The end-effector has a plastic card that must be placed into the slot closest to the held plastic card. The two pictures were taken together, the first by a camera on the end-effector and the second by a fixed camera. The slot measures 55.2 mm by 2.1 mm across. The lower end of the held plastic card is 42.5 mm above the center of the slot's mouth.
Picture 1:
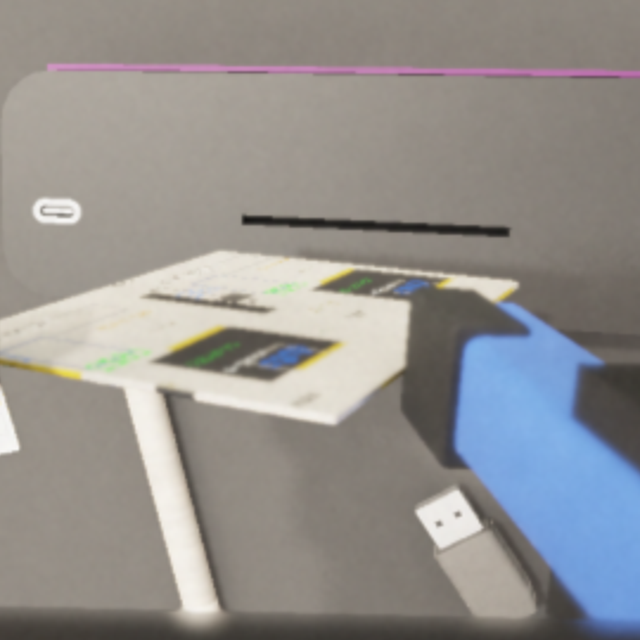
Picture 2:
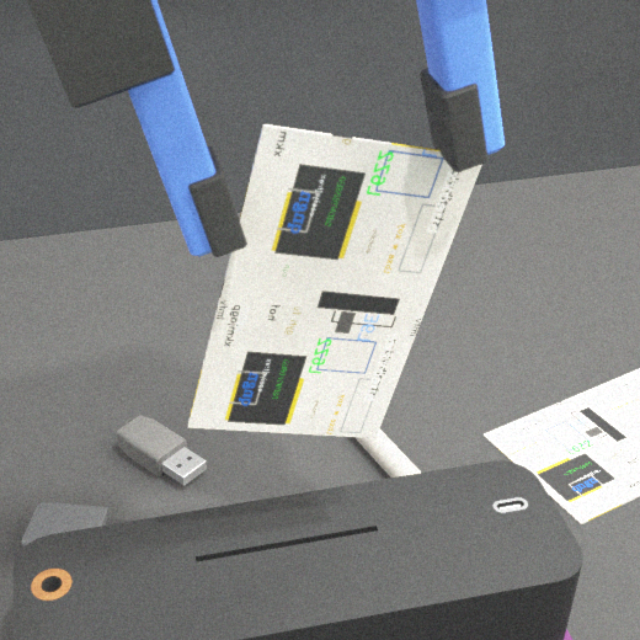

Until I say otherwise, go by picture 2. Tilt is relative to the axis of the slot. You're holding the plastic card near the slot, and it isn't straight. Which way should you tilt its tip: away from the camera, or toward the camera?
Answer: away
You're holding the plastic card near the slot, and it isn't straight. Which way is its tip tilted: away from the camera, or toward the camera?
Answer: toward
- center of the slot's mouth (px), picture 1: (371, 225)
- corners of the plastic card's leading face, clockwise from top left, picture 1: (227, 251), (509, 280), (508, 286), (227, 256)
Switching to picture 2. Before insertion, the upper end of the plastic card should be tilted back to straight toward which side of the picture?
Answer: Left
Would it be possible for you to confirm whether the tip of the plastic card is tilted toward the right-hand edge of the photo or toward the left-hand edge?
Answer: It is tilted toward the left-hand edge.
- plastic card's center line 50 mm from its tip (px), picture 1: (240, 321)
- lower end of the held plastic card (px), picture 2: (283, 432)
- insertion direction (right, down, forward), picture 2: [0.04, 0.80, 0.60]
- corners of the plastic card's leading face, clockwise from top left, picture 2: (192, 426), (370, 436), (370, 438), (192, 428)
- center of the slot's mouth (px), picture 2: (287, 543)
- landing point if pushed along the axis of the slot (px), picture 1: (371, 233)
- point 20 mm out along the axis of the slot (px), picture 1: (367, 239)
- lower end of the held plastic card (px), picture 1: (359, 267)
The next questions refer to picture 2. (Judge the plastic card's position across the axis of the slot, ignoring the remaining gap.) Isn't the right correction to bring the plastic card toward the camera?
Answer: Yes
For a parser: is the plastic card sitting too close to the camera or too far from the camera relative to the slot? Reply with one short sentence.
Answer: It is too far from the camera.
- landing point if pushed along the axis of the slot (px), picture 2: (286, 539)
